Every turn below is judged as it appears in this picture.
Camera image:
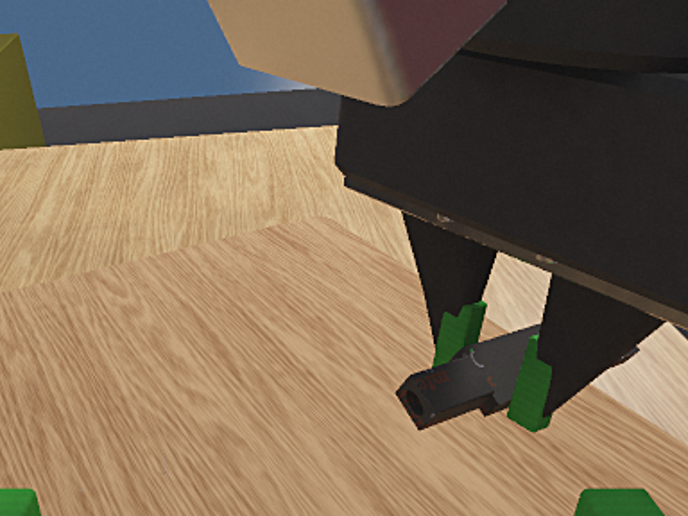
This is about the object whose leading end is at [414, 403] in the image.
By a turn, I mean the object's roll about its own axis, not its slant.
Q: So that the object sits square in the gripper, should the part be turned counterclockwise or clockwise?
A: Counterclockwise
